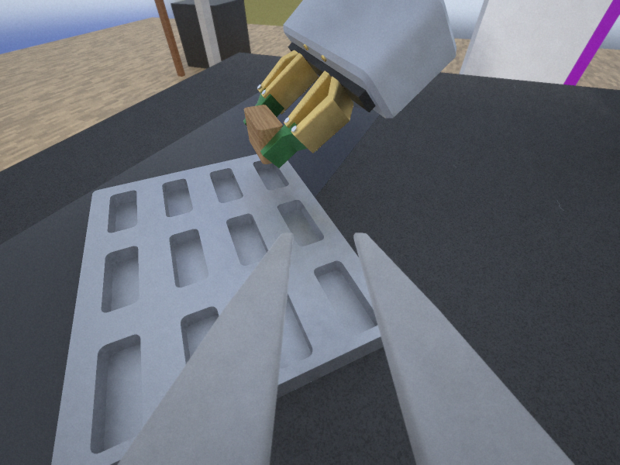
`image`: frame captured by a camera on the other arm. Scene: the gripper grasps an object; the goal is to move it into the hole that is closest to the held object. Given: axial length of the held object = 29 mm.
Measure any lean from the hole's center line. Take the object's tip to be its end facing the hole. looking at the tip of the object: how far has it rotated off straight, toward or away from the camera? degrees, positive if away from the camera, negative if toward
-2.1°
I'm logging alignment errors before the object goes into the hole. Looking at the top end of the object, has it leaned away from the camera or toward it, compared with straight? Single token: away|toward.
away
